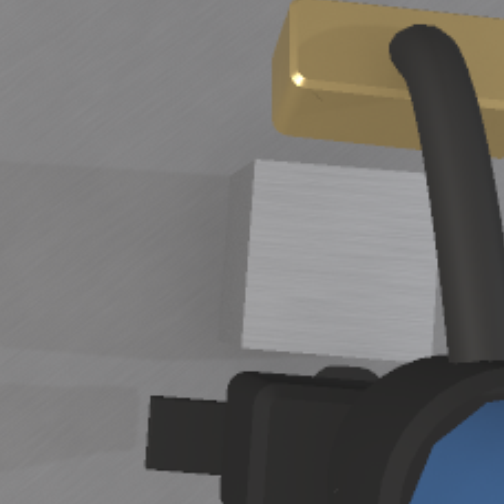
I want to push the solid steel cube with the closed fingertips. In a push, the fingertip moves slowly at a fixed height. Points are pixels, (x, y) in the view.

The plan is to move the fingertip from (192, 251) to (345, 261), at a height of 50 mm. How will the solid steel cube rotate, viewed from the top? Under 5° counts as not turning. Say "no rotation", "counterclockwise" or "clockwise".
no rotation
